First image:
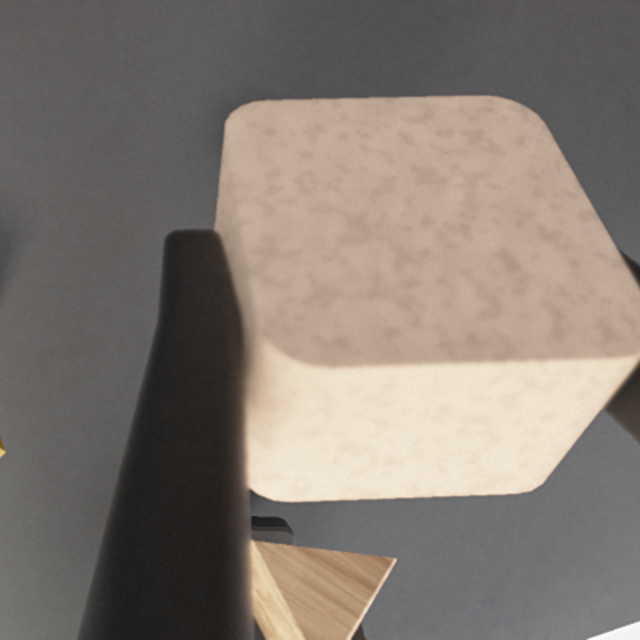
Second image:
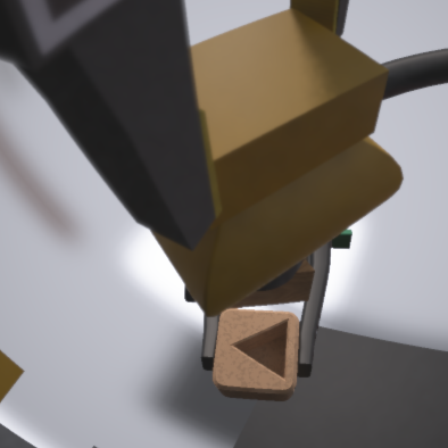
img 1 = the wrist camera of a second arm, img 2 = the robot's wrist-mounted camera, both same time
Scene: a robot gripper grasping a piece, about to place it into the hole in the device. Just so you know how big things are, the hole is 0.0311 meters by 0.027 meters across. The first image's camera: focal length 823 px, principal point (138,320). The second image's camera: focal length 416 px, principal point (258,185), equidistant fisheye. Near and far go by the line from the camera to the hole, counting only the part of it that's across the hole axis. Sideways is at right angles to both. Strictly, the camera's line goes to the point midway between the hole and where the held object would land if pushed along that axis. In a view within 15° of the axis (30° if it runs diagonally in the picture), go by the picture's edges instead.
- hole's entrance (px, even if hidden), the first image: (404,369)
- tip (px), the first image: (323,589)
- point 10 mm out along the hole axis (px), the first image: (388,407)
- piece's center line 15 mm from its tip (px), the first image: (311,615)
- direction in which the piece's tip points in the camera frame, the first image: [0.00, -0.64, -0.77]
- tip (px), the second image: (264,284)
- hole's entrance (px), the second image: (268,348)
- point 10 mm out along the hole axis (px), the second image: (268,342)
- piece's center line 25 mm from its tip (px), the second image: (262,253)
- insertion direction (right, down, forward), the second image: [0.03, 0.61, 0.80]
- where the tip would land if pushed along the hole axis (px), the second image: (266,334)
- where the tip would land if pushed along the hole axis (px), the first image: (404,410)
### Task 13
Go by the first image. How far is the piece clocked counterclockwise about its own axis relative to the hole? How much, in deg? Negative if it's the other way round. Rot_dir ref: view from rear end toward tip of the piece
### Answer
40
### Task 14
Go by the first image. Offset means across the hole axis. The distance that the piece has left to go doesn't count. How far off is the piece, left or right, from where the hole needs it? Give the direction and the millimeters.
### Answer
2 mm right
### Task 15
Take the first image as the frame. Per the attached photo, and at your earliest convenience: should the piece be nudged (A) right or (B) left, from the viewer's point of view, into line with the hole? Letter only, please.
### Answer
B
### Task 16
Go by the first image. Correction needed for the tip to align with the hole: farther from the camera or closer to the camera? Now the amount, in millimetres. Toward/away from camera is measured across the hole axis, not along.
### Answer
7 mm farther
